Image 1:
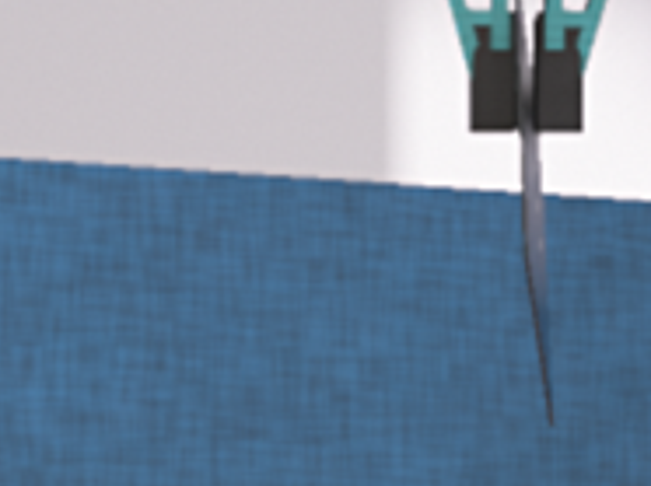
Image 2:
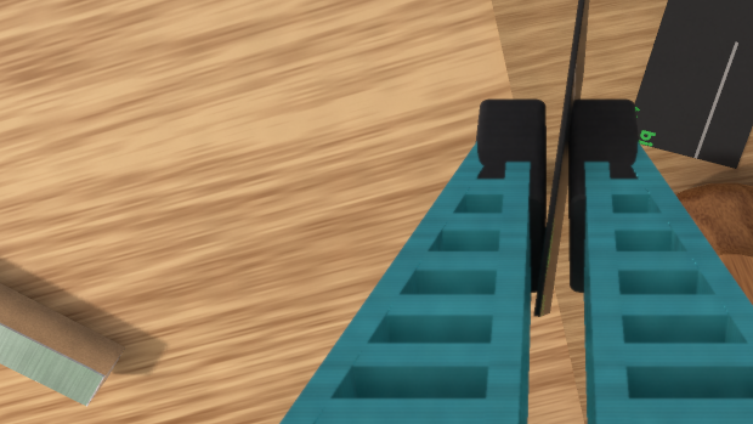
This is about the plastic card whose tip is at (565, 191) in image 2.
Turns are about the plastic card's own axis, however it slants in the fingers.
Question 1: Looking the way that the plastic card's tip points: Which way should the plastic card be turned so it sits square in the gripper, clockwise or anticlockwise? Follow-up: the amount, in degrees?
8 deg anticlockwise
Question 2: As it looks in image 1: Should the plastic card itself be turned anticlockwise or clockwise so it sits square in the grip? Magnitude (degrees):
8 deg clockwise
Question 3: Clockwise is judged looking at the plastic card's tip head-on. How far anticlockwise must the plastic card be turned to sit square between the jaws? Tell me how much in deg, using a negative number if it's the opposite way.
-8
